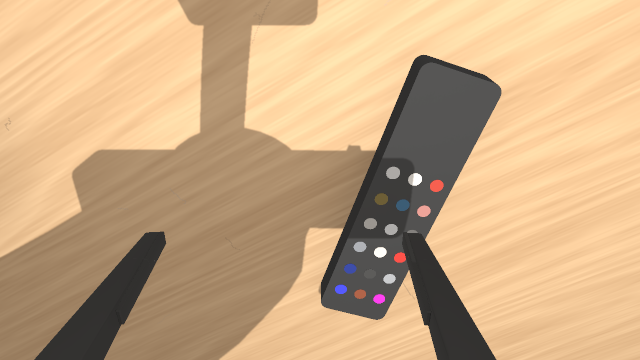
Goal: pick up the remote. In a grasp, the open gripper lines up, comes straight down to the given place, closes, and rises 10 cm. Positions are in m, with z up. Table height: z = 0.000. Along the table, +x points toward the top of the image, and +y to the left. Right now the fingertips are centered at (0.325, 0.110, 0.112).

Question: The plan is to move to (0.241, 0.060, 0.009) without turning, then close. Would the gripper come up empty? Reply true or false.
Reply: false
